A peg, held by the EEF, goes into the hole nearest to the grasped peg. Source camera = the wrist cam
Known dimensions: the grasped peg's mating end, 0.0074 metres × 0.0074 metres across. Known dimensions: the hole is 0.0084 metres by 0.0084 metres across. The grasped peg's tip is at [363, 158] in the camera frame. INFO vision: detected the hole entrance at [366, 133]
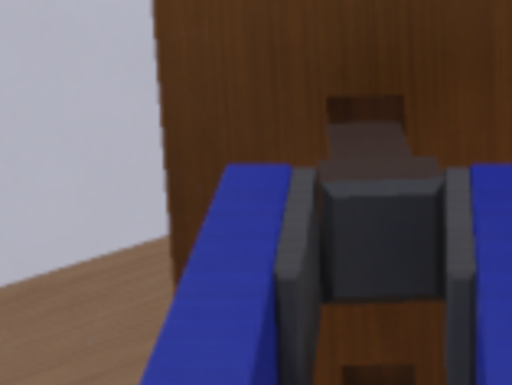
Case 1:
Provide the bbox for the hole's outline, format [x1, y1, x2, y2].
[326, 94, 407, 170]

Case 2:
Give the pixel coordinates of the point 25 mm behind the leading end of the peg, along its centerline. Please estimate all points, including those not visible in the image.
[380, 230]

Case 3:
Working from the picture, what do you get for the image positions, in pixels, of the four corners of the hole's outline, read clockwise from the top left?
[326, 97], [404, 94], [407, 168], [330, 170]

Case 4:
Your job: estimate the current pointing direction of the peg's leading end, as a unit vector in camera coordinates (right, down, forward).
[-0.08, -0.04, 1.00]

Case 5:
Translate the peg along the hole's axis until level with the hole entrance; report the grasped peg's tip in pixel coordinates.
[367, 132]

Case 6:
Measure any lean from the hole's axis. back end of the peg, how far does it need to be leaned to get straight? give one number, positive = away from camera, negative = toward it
+9°

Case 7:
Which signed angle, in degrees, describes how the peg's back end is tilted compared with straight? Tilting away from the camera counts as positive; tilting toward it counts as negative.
-9°

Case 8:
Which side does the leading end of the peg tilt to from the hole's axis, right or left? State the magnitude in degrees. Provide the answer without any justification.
left, 5°

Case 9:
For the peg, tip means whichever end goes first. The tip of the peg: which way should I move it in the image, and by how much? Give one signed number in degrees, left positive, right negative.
-5°
